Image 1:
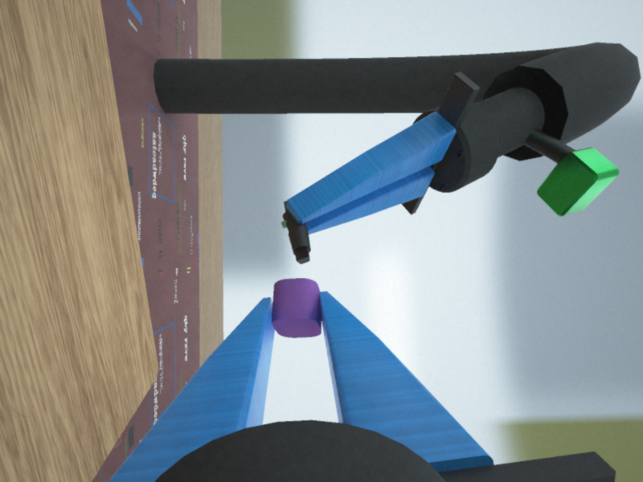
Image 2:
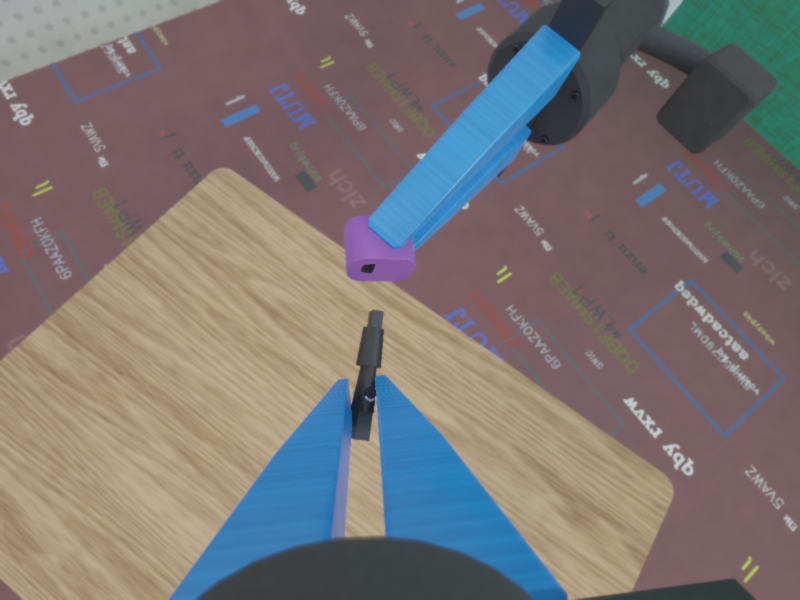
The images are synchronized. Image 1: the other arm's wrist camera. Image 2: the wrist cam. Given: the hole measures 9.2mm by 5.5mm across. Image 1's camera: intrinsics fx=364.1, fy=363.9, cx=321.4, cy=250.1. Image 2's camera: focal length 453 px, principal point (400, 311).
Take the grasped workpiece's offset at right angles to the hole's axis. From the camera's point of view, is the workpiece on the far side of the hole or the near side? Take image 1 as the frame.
The near side
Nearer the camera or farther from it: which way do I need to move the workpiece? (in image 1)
Farther from it.
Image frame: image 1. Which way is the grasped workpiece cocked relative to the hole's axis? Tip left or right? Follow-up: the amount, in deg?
Right, 10°
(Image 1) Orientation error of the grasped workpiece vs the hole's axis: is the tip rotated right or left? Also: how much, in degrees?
Right, 10°
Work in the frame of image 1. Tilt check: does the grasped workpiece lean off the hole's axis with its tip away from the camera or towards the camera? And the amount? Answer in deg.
Towards, 13°
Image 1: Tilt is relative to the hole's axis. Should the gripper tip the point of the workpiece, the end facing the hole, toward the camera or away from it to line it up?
Away from it
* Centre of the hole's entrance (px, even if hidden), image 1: (304, 294)
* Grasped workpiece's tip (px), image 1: (304, 260)
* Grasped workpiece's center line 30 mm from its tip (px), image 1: (296, 224)
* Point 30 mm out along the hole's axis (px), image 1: (305, 247)
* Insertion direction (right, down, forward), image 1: [0.00, 0.86, -0.51]
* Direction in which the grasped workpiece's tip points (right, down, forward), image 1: [0.19, 0.72, -0.67]
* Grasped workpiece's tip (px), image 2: (375, 311)
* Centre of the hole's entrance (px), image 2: (367, 268)
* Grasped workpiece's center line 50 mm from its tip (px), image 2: (358, 434)
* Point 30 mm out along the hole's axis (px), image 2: (373, 334)
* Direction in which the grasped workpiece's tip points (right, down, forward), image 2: [0.12, -0.97, 0.20]
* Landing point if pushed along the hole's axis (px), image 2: (371, 268)
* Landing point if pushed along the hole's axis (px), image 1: (303, 293)
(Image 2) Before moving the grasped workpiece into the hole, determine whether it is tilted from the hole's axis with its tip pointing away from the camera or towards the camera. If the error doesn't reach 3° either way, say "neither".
Towards
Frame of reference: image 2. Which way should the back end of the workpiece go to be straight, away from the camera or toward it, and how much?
Toward the camera, 10 degrees.
